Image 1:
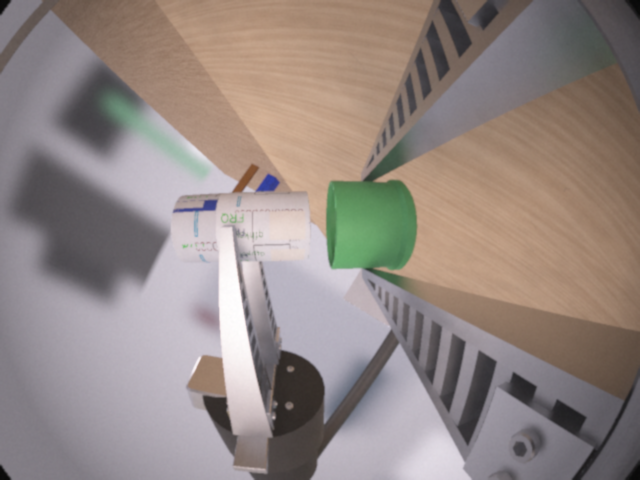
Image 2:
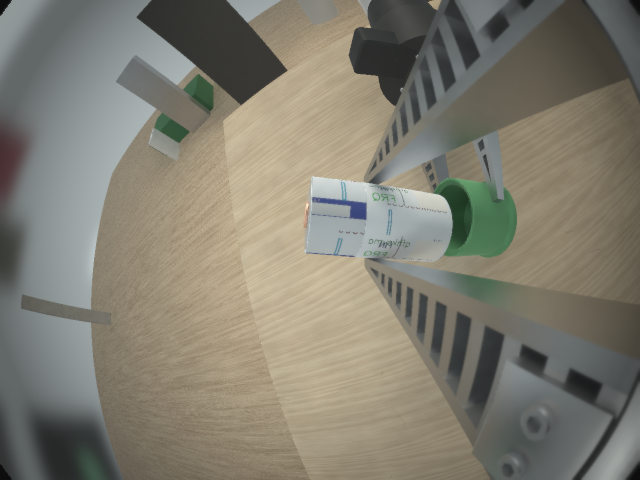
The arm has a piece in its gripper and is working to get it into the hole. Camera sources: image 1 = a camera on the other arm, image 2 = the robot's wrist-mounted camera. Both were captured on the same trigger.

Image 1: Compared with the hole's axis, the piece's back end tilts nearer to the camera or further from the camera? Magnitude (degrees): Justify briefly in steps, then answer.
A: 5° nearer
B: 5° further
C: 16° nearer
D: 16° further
If it were straight, the piece would be seen about 89° from end-on
It's seen about 84° from end-on
Its back end leans 89 - 84 = 5° nearer to the camera, so its tip points further from the camera
Answer: A
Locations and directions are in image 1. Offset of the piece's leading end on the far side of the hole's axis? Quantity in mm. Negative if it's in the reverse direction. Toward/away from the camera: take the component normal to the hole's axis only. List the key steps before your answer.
Image 1: tip at [306, 225], hole at [330, 224]
Image 2: tip at [433, 228], hole at [448, 217]
Let g be the gap along the axis, d the offset away from image 1's camera, and s the offset downward in image 1
s ≈ 0.1 mm
In image 1 it looks 11.2 mm out along the axis: 0.99 g + 0.11 d = 11.2
In image 2 it looks 5.7 mm across the axis (down is positive): 0.96 d - 0.3 s = 5.7
Solving: g = 10.6 mm, d = 6.0 mm
Answer: 6.0
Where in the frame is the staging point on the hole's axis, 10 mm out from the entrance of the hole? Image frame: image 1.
[308, 225]
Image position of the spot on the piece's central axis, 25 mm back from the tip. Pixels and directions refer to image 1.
[254, 226]
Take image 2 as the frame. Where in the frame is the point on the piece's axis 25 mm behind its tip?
[387, 222]
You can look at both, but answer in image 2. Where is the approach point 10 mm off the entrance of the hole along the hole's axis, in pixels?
[432, 216]
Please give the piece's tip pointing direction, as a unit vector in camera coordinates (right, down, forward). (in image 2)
[0.99, 0.08, 0.11]
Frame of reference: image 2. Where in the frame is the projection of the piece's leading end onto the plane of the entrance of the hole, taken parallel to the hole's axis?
[449, 228]
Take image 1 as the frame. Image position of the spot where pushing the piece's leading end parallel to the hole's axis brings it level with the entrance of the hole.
[328, 225]
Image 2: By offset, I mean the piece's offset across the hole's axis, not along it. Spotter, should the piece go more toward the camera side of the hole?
No
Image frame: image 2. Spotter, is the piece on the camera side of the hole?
Yes
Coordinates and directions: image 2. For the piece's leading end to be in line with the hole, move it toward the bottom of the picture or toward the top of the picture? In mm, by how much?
5.7 mm up
